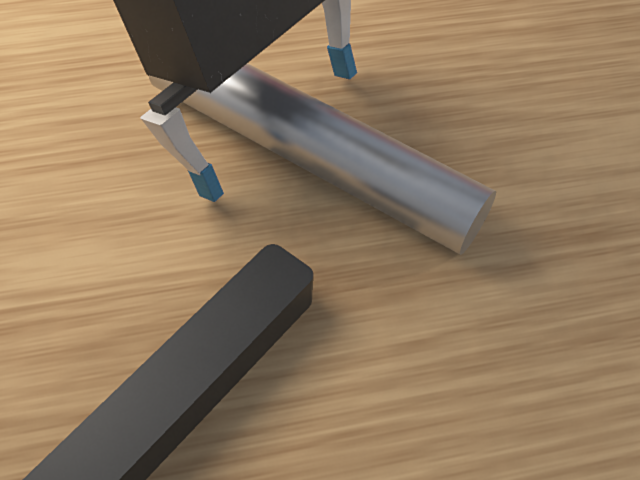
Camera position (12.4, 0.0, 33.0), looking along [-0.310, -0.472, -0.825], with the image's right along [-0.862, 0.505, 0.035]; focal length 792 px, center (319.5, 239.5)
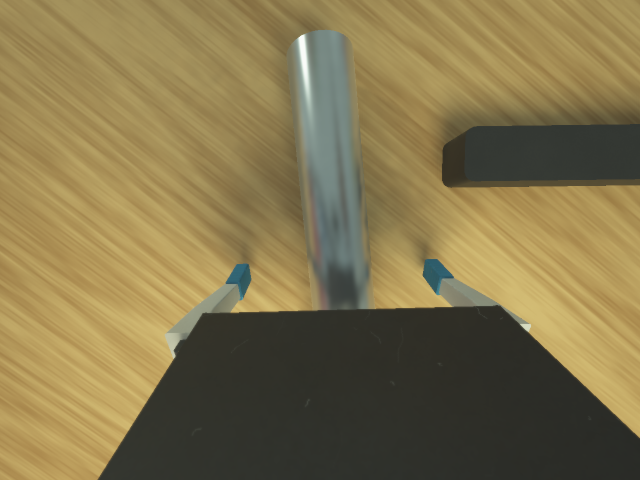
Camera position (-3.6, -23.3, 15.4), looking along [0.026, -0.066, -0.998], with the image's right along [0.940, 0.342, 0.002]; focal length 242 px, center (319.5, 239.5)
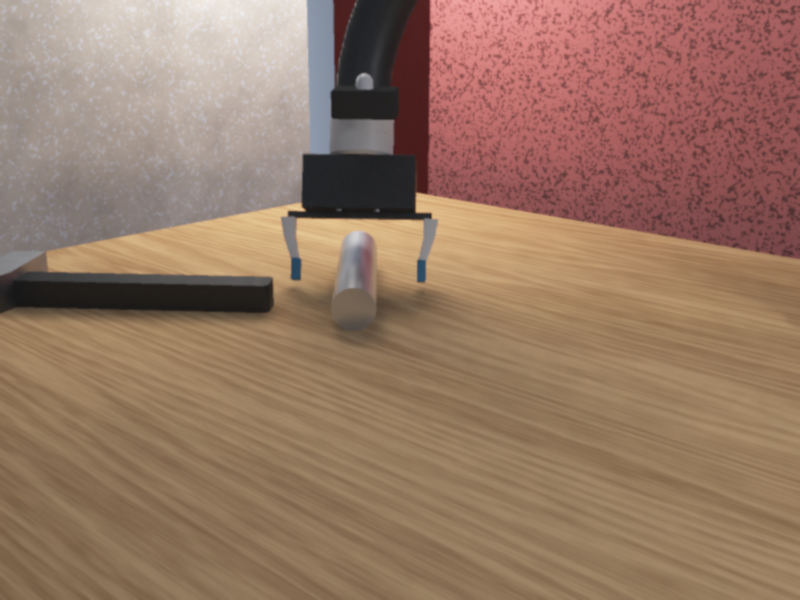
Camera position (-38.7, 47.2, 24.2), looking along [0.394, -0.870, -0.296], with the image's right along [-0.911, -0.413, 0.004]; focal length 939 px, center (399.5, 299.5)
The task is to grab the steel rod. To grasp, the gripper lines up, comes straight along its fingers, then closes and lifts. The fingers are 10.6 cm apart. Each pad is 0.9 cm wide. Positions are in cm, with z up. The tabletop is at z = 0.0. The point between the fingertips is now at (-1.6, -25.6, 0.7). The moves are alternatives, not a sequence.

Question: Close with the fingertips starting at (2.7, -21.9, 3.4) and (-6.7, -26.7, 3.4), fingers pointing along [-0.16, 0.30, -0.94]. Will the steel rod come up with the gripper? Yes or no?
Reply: No

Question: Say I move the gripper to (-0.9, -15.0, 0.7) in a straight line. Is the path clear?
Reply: No

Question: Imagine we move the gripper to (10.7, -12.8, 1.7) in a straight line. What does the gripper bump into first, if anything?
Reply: The steel rod
